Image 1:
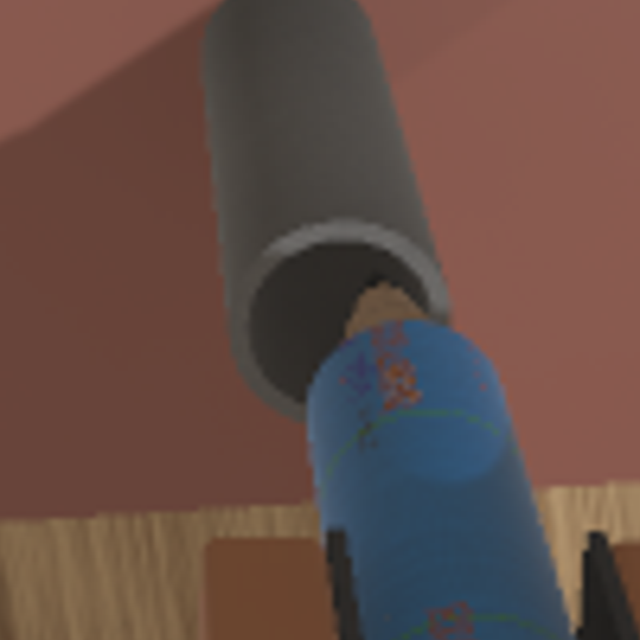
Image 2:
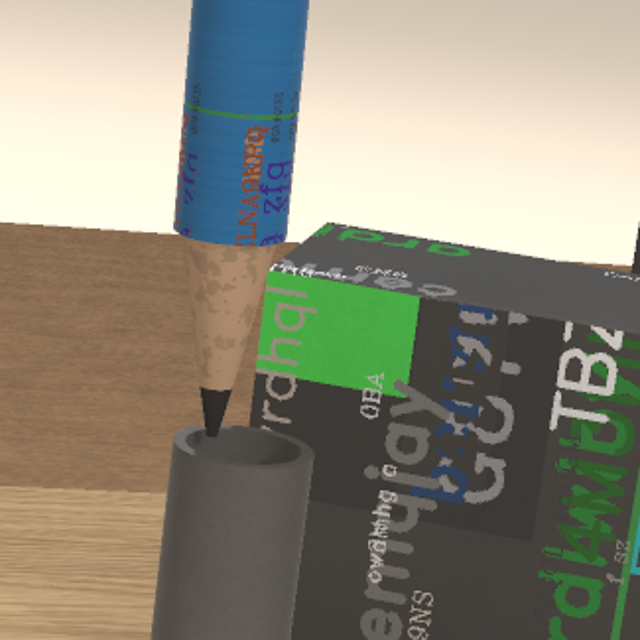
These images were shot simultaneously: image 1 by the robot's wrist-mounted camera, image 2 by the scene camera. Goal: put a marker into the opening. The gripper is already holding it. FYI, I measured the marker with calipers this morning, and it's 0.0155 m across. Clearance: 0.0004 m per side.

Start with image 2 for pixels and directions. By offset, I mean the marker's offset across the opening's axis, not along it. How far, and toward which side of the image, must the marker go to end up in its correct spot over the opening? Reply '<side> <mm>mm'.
right 5mm
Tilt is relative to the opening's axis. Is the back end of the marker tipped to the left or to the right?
left
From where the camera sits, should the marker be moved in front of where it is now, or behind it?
in front
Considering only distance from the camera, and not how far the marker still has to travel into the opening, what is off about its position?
It is too far from the camera
